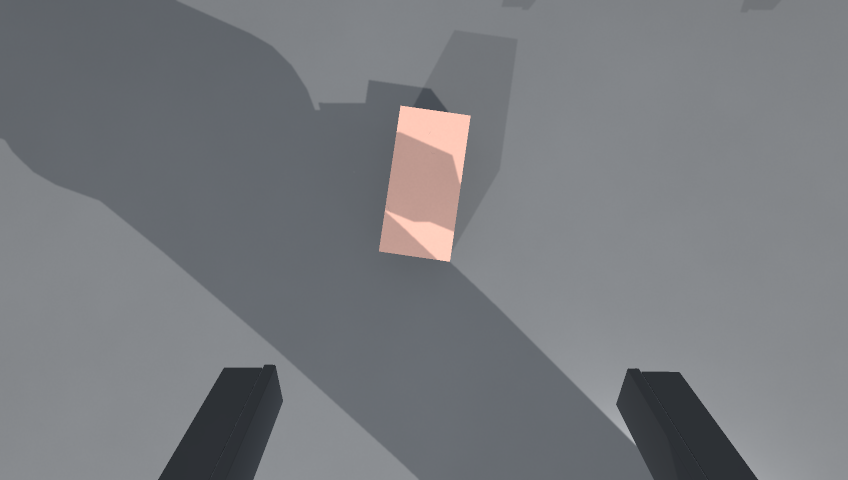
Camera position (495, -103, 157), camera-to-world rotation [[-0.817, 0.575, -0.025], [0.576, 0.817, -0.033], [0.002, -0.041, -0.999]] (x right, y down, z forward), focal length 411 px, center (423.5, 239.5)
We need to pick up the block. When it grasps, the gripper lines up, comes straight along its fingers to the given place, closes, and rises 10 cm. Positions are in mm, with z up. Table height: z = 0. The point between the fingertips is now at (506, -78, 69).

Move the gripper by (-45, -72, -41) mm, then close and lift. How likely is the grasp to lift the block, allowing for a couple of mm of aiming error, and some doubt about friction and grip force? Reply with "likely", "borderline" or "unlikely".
unlikely

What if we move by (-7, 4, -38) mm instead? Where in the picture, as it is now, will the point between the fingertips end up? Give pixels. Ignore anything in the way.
(468, 343)

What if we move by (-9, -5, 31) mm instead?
(499, 383)

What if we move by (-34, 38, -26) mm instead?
(626, 396)

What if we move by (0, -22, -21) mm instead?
(398, 291)
